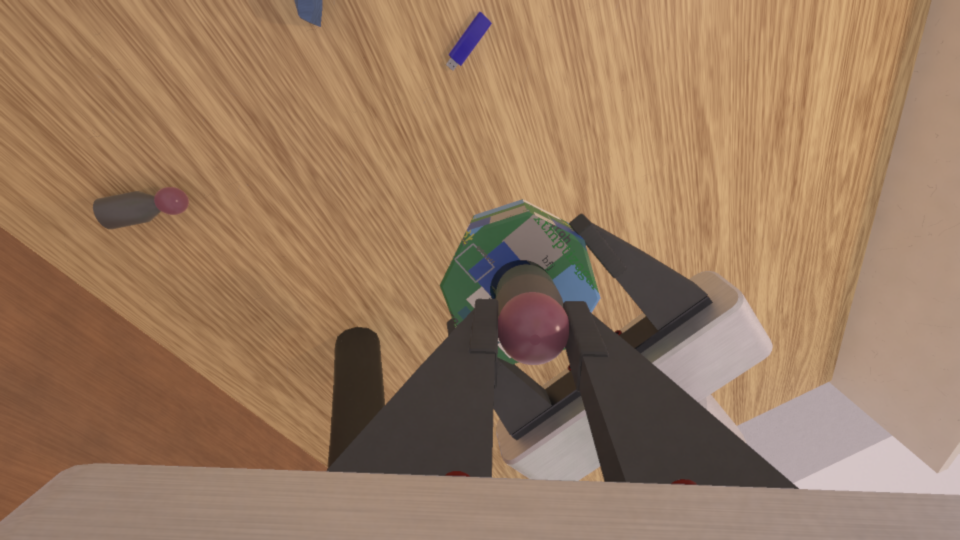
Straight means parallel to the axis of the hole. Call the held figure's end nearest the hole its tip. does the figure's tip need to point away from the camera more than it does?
no

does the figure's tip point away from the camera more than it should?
yes

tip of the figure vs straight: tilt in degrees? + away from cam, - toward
+6°

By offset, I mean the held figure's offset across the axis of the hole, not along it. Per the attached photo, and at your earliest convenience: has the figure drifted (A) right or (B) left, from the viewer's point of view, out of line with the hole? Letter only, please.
A

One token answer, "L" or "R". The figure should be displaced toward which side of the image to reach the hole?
L

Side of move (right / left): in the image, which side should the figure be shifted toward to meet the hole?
Left

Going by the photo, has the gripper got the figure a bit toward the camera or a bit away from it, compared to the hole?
A bit away from the camera, 1.3 mm.
